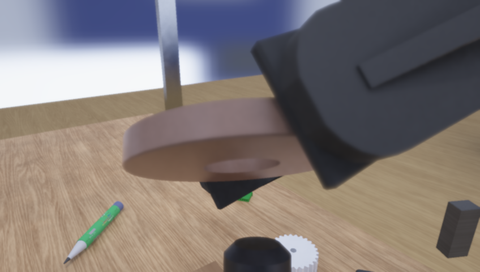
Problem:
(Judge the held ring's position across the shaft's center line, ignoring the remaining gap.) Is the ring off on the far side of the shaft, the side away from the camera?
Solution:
No
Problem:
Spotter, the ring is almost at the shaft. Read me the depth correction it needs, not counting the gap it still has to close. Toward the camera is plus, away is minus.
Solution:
-4.6 mm
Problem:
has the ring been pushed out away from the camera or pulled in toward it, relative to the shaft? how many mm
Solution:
pulled in toward the camera, 4.6 mm
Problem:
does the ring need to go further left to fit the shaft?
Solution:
no
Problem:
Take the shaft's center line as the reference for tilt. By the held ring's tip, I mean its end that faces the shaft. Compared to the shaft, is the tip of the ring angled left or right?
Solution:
Right.
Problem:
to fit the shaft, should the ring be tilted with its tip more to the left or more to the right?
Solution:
left
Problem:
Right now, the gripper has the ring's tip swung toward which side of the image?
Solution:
Right
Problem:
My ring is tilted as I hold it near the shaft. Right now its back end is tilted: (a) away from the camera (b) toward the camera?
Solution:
a
